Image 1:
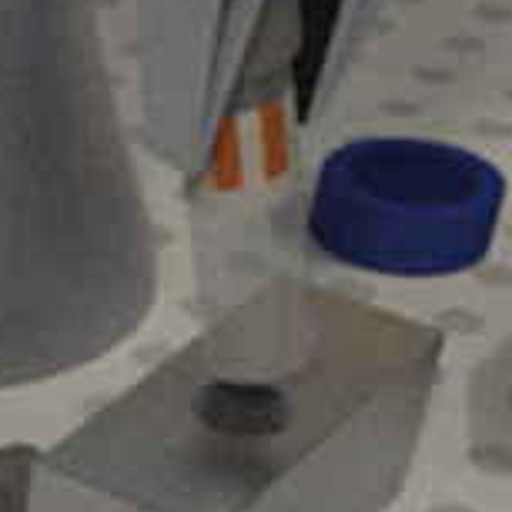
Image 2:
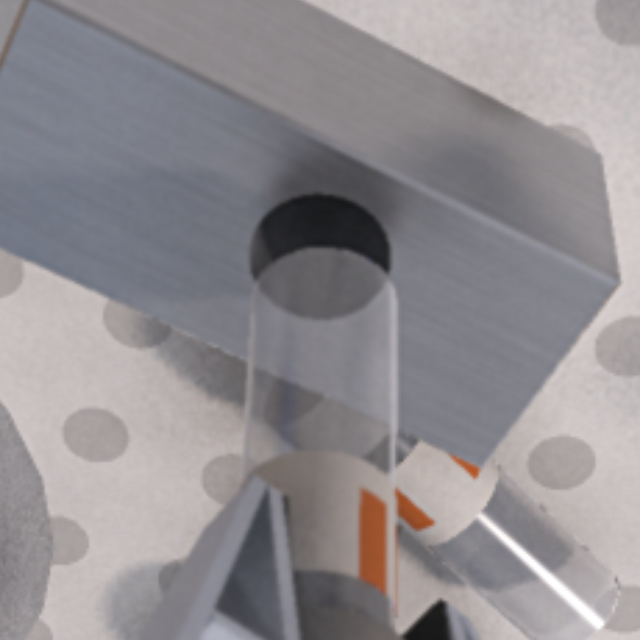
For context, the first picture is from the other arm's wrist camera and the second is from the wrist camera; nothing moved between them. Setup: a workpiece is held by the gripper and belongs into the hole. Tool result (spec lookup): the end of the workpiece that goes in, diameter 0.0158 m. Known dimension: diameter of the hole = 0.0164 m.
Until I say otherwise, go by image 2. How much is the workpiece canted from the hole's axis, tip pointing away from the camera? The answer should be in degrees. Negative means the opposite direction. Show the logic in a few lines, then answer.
If it were straight, the workpiece would be seen about 31° from end-on
It's seen about 46° from end-on
Its back end leans 46 - 31 = 15° away from the camera, so its tip points toward the camera
Final answer: -15
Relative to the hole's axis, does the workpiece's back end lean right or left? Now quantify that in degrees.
Right, 2°
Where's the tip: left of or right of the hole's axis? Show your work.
Tip at (324, 293), hole at (319, 258)
Gap along the axis ≈ 9.2 mm
Pushed straight in, it lands at (327, 251)
Its miss has a component of 7.2 px right
Scale that way ≈ 8.76 px/mm
Offset = 7.2 / 8.76 = 0.8 mm
Final answer: Right
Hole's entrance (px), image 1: (243, 407)
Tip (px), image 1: (260, 359)
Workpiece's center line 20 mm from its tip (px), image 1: (247, 239)
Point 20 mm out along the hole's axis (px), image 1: (267, 291)
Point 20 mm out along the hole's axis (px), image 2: (311, 355)
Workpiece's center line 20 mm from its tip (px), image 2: (319, 434)
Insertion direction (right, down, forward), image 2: [0.07, -0.66, 0.75]
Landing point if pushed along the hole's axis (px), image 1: (249, 411)
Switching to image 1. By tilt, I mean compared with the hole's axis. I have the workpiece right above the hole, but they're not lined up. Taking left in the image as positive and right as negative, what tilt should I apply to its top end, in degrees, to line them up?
-15°
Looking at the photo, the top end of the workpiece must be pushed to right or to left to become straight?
right
